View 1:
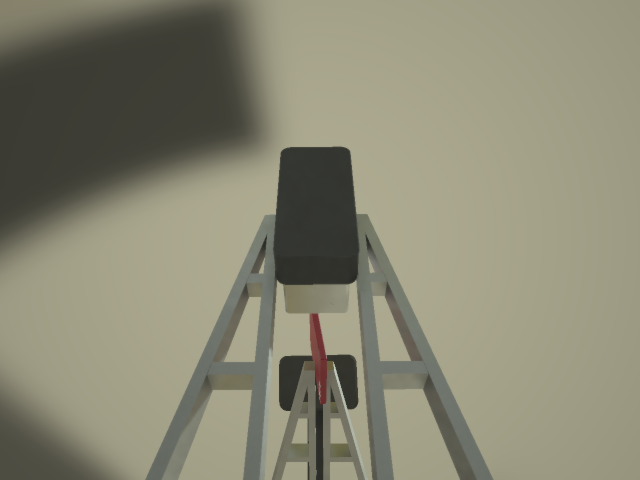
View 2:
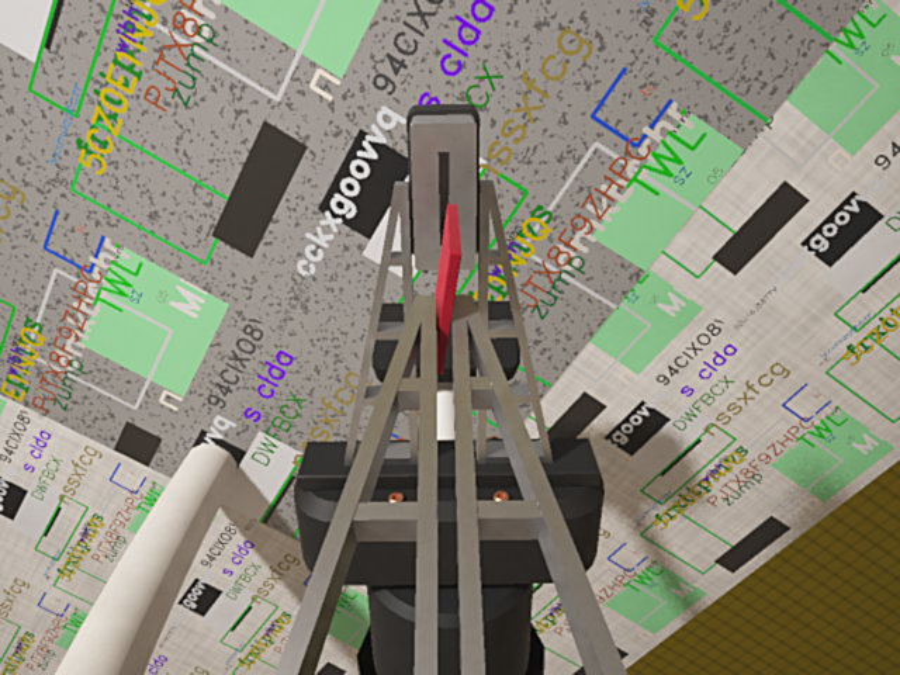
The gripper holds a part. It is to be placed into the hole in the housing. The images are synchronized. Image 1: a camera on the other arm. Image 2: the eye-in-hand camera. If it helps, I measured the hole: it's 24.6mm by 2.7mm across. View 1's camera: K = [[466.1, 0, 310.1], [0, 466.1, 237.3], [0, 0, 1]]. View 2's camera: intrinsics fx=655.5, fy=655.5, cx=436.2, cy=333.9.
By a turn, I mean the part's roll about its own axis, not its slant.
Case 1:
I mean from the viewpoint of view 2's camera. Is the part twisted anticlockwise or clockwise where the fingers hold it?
Clockwise

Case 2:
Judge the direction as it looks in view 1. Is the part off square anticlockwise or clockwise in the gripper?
Anticlockwise

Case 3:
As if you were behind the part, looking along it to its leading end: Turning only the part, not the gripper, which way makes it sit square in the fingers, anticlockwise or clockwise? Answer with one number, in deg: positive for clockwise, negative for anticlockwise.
-9
